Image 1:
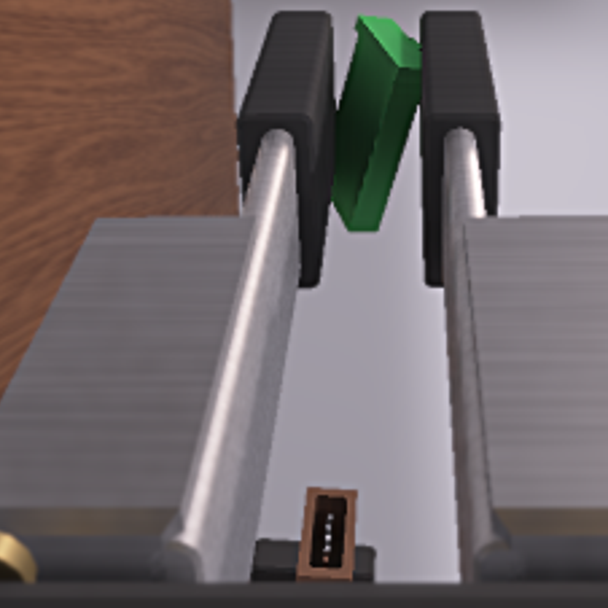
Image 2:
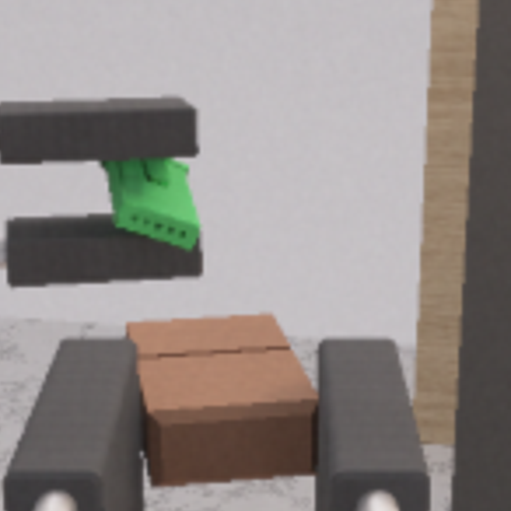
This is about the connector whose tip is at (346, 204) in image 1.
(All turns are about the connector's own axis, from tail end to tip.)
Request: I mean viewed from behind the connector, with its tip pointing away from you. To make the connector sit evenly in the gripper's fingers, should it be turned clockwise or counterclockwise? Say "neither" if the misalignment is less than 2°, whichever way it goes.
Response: Clockwise
